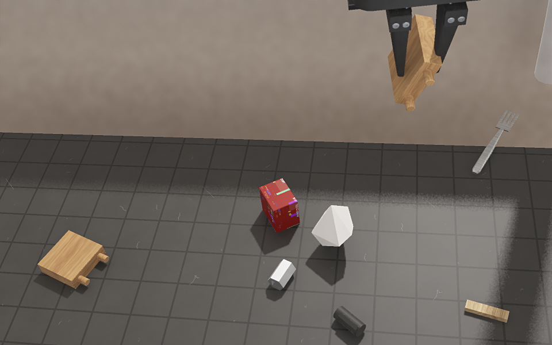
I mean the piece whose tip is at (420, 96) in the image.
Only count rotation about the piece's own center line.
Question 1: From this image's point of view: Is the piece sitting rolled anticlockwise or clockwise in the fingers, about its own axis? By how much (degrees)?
23.1 degrees clockwise

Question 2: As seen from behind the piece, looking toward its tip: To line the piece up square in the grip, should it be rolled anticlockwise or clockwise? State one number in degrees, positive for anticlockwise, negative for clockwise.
-23.1
